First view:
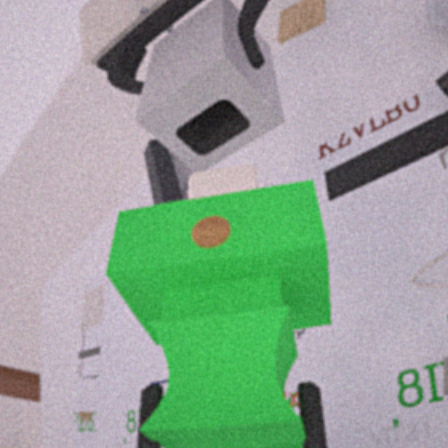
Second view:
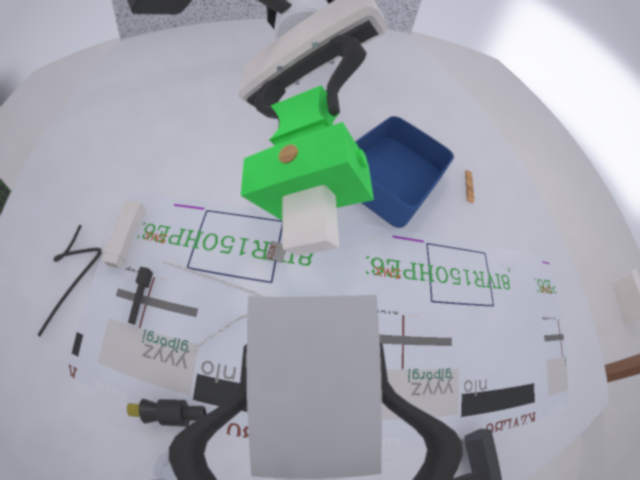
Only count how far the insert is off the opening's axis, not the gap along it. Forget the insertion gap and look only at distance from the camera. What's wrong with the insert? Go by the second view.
Too far from the camera.
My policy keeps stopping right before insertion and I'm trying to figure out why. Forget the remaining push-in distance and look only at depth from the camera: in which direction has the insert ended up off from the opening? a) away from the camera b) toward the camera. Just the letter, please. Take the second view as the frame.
a
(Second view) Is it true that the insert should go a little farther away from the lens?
No
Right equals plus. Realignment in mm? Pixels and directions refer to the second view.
1.9 mm
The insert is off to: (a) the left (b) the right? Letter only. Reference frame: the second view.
a
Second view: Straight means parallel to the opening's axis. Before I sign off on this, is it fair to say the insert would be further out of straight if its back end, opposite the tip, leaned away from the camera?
No
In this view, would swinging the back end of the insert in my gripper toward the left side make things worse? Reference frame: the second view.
Yes
